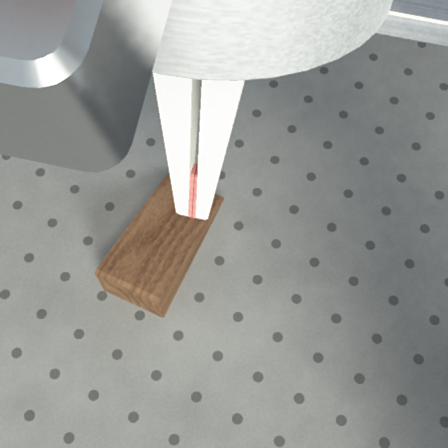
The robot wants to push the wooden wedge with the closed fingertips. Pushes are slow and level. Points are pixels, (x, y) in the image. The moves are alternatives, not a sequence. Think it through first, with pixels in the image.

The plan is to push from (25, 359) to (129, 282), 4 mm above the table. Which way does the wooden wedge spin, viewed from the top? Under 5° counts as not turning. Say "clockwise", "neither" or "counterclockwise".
Center of mass: (155, 253)
Looking along the push, its line passes 2 mm right of the center of mass.
That leaves almost no lever to turn it.
Answer: neither

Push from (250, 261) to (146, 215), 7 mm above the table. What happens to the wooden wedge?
Center of mass: (155, 253)
Looking along the push, its line passes 15 mm right of the center of mass.
Pushing on the right turns it counterclockwise.
Answer: It slides, and turns counterclockwise by about 50° (seen from above).

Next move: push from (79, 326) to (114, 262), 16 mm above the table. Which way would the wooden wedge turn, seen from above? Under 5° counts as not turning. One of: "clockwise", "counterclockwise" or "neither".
Center of mass: (155, 253)
Looking along the push, its line passes 12 mm left of the center of mass.
Pushing on the left turns it clockwise.
Answer: clockwise

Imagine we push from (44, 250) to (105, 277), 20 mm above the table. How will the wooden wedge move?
Center of mass: (155, 253)
Looking along the push, its line passes 22 mm right of the center of mass.
Pushing on the right turns it counterclockwise.
Answer: It slides, and turns counterclockwise by about 10° (seen from above).

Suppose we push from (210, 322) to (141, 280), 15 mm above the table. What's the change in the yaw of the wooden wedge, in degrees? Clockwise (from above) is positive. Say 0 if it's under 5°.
Center of mass: (155, 253)
Looking along the push, its line passes 15 mm left of the center of mass.
Pushing on the left turns it clockwise.
Answer: 25
